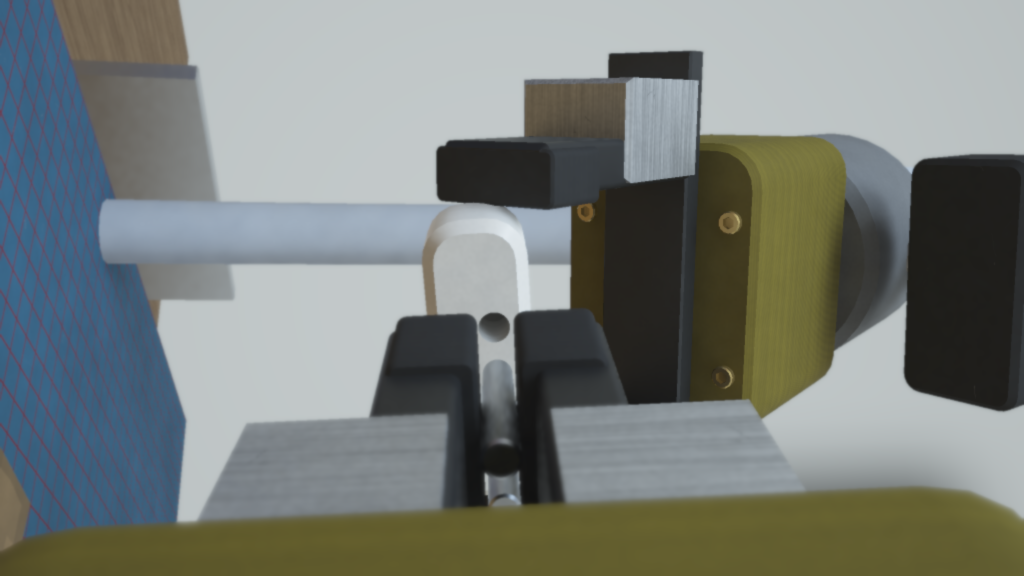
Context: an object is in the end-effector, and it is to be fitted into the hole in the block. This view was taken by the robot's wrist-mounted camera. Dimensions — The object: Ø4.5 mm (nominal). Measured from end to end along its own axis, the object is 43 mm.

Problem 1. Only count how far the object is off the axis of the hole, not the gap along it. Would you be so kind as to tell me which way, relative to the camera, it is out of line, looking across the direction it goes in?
Away from the camera
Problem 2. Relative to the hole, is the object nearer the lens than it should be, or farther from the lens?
Farther
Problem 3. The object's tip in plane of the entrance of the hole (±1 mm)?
No
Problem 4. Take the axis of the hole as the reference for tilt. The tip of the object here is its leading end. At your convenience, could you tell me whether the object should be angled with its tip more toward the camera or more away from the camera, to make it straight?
Toward
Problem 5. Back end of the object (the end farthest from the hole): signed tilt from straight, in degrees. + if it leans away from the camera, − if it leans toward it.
-9°
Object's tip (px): (497, 373)
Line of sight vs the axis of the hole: 18°
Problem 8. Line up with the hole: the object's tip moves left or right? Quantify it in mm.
0.2 mm left
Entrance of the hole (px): (494, 327)
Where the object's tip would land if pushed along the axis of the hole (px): (496, 341)
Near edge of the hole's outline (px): (493, 312)
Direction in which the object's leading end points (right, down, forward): [-0.02, -0.12, 0.99]
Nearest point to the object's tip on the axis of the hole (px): (495, 358)
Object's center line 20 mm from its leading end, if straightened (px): (500, 429)
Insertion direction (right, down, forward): [-0.03, -0.27, 0.96]
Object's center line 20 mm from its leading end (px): (498, 406)
